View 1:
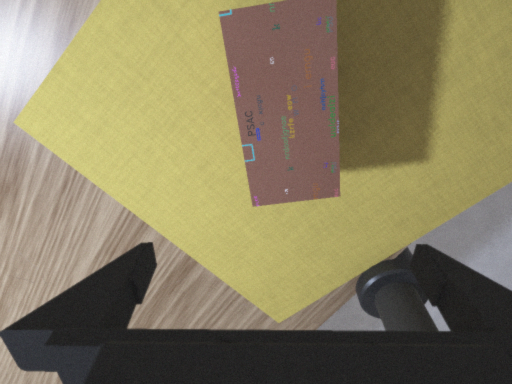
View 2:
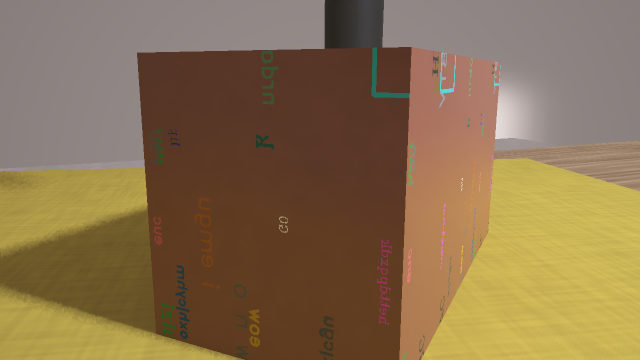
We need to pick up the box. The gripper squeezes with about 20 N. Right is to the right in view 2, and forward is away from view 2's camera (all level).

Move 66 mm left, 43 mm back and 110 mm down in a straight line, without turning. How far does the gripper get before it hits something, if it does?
All the way
